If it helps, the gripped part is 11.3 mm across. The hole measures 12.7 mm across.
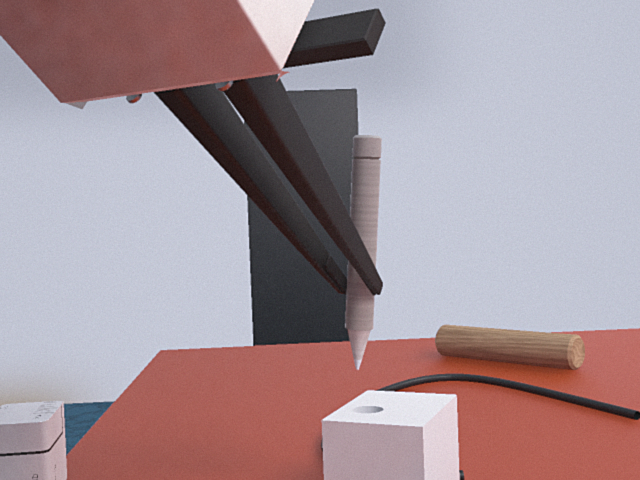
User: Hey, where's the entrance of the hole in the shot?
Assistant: (367, 409)
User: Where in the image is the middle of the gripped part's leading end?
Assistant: (357, 369)
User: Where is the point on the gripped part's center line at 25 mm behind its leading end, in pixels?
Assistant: (360, 307)
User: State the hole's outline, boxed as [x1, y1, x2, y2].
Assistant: [351, 405, 383, 413]
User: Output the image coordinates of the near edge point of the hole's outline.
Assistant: (368, 413)
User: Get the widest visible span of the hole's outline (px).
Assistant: 32
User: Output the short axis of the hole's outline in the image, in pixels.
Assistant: 8
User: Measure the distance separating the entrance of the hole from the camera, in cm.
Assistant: 33.8 cm
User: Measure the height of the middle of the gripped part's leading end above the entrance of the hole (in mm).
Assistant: 15
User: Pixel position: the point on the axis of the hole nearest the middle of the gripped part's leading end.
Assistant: (366, 371)
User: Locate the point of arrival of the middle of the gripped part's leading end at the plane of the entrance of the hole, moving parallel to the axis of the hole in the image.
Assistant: (358, 406)
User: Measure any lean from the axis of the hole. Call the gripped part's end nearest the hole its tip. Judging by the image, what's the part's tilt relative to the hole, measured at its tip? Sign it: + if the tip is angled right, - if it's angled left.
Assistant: -5°
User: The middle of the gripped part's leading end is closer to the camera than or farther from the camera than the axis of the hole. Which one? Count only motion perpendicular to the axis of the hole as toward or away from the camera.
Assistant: farther
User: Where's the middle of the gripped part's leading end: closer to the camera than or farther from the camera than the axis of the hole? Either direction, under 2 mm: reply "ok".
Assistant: farther
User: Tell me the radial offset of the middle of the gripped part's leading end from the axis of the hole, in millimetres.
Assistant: 6
